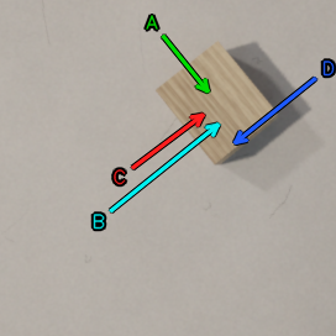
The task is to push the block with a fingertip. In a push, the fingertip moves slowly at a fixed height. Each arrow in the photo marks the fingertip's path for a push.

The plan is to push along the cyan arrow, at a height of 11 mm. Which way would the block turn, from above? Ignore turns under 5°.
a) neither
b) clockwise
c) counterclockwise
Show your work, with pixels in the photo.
The push goes from (111, 210) to (217, 125).
In the photo, it goes mostly right.
The center of mass is at (218, 104).
The push's line passes below the center of mass.
Pushing right, below the center of mass, turns it counterclockwise.
Answer: c
